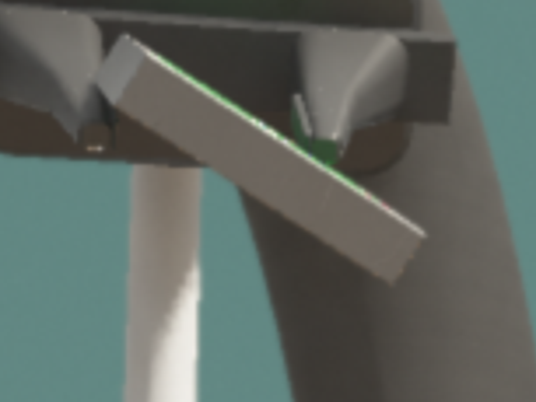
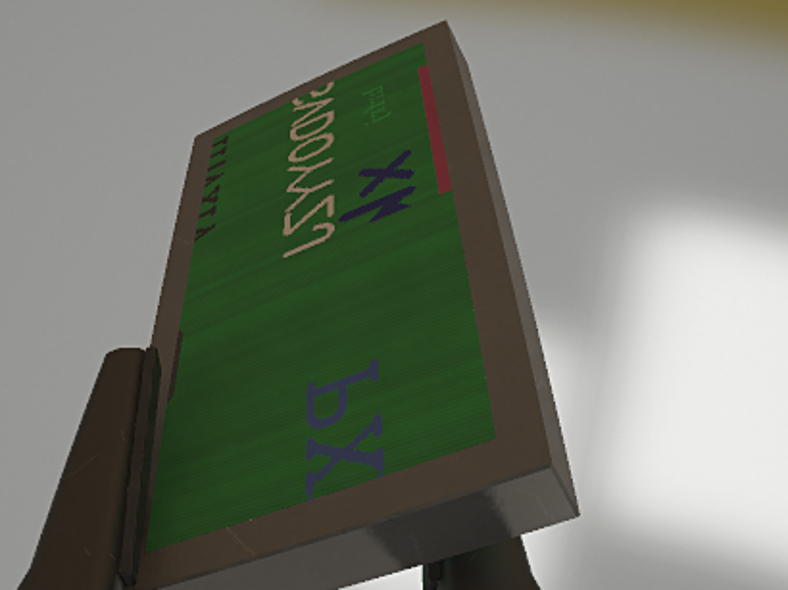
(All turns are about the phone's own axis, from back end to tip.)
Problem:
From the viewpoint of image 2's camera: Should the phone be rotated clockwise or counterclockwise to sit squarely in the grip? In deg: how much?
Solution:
clockwise, 30 deg
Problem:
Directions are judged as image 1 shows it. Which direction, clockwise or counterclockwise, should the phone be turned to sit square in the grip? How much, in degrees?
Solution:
counterclockwise, 30 deg
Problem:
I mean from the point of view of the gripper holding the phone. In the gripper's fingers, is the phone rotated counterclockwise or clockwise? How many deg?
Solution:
counterclockwise, 30 deg
